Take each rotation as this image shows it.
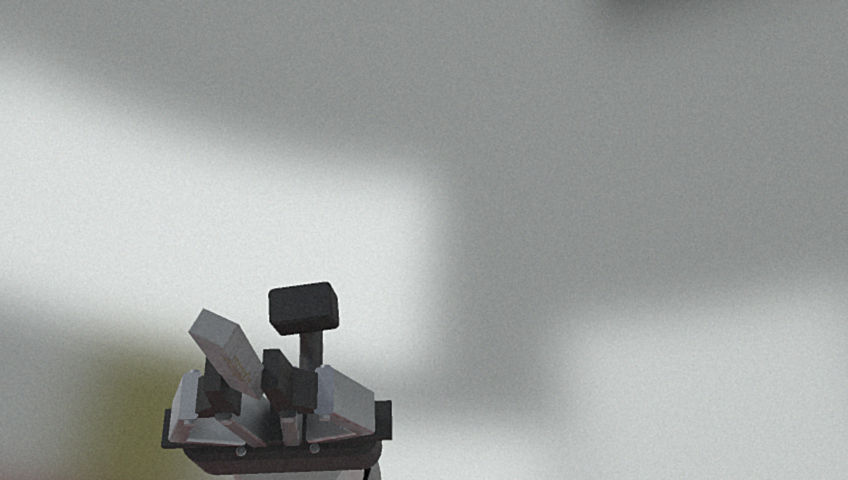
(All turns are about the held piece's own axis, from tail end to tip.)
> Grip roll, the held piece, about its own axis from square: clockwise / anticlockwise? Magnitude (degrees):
clockwise, 27 degrees
